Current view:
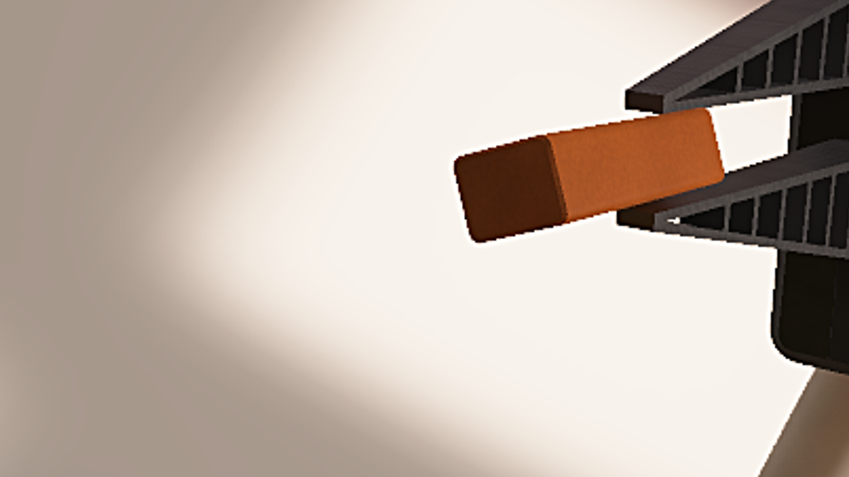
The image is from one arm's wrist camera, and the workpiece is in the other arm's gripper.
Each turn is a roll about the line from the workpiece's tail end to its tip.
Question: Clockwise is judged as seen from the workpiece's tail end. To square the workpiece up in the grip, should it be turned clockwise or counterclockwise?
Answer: counterclockwise
